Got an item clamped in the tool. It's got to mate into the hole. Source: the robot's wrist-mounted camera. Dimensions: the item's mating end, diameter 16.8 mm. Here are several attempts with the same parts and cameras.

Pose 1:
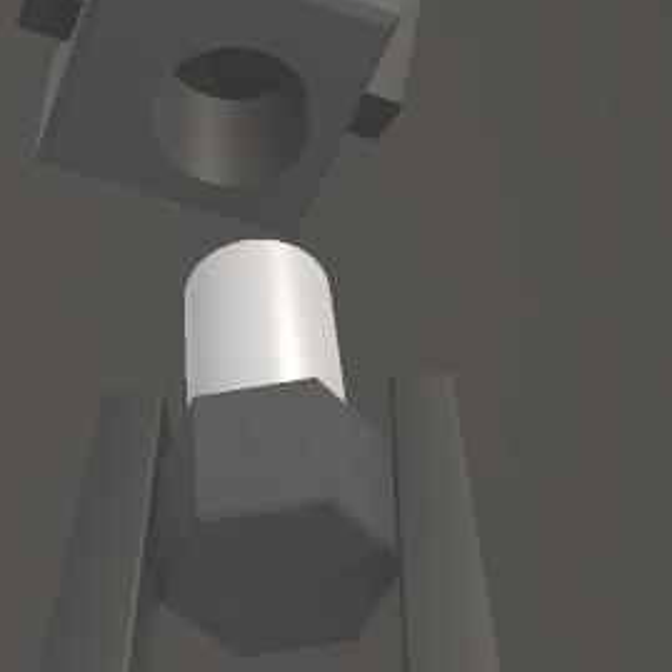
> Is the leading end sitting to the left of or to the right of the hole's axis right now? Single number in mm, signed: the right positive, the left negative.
2.6
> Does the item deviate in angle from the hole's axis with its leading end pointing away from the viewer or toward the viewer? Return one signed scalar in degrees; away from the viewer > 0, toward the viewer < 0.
-1

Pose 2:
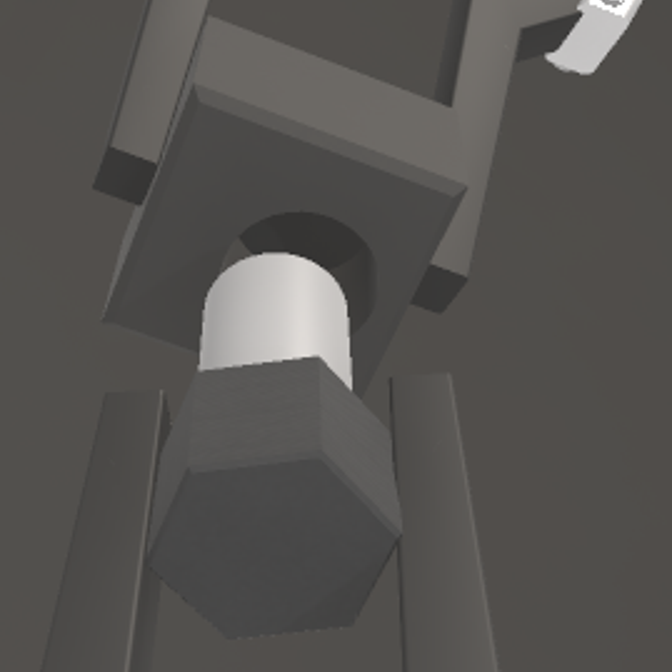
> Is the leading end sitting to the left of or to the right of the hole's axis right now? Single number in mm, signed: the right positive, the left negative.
-2.7
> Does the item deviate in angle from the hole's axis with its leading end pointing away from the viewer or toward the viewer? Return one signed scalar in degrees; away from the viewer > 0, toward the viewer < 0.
-1

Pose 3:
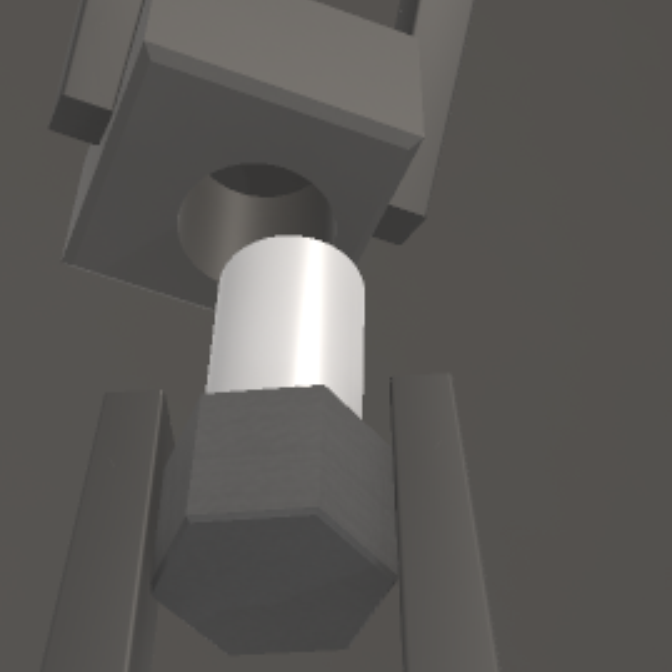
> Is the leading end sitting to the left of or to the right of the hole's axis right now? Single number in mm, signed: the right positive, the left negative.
4.7
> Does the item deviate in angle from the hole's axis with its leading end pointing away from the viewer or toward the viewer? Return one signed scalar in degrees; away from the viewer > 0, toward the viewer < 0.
-2

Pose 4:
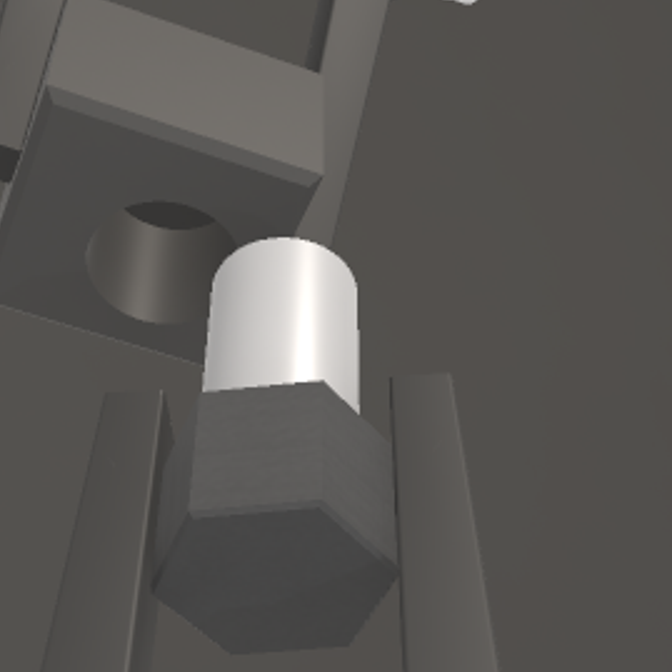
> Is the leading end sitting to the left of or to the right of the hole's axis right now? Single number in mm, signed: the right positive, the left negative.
14.7
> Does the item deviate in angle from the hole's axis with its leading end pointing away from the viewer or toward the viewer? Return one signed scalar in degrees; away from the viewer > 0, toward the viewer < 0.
-1

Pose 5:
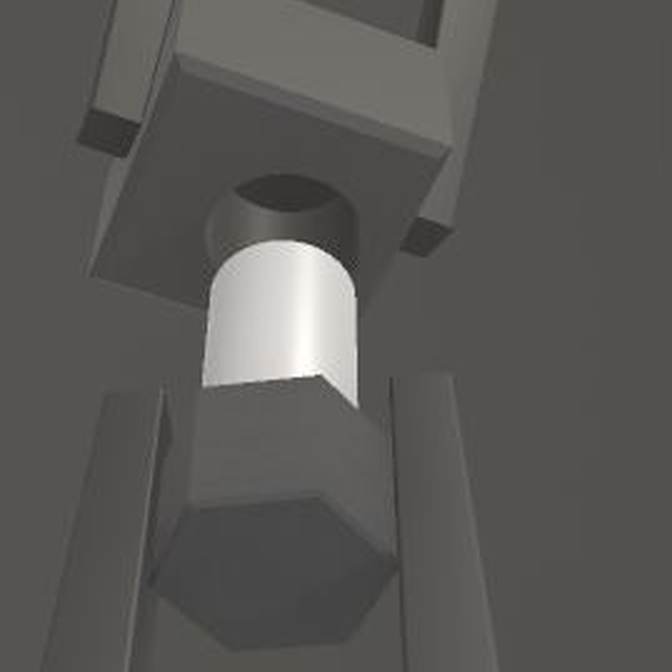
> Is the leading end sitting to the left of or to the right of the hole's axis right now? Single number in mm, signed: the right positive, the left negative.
0.0
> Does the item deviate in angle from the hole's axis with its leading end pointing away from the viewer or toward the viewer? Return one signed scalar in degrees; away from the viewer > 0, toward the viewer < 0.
0

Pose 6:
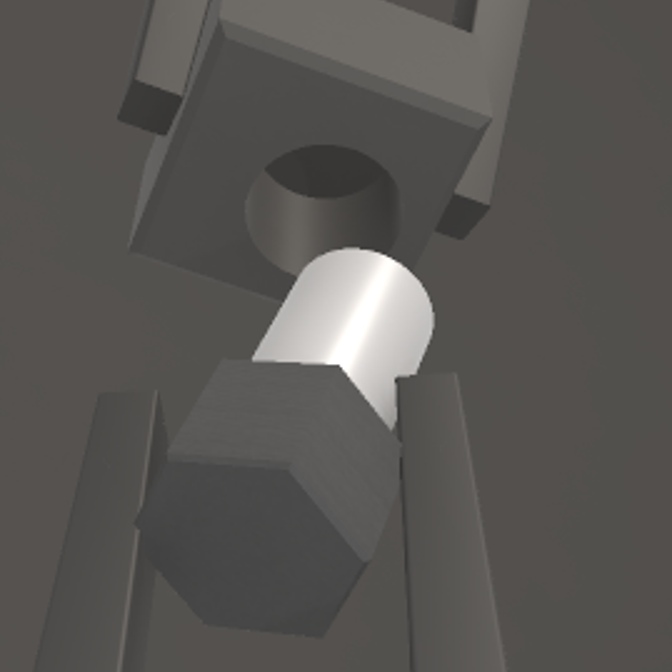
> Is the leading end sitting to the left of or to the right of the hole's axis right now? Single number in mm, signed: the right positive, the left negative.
4.9
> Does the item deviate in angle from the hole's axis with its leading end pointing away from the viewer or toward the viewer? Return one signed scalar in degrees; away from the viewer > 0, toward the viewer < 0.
2

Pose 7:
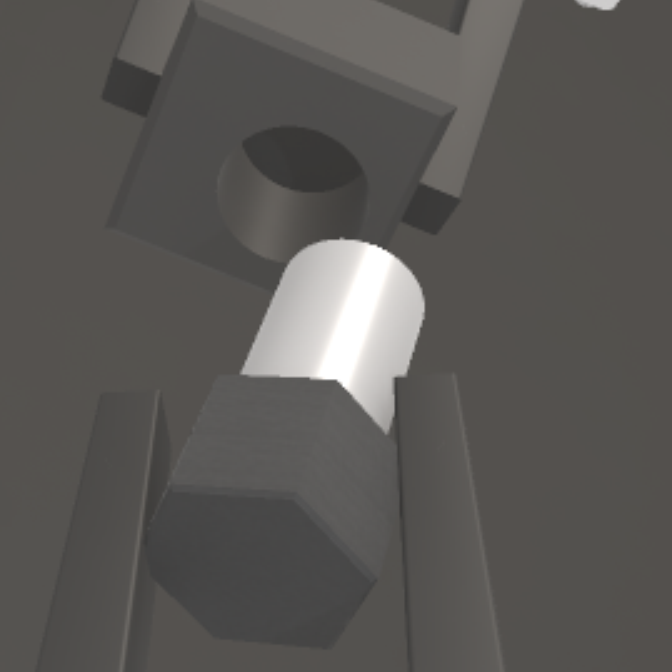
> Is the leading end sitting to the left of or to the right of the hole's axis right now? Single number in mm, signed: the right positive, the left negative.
9.5
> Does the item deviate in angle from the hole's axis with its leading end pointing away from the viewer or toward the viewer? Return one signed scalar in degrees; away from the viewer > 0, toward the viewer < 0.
-9

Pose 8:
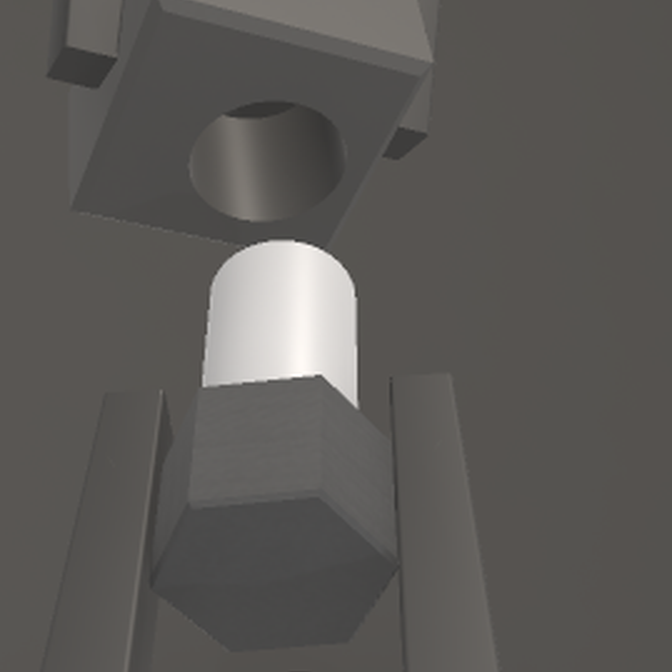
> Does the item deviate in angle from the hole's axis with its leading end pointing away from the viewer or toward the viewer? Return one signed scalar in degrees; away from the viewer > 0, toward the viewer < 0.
9
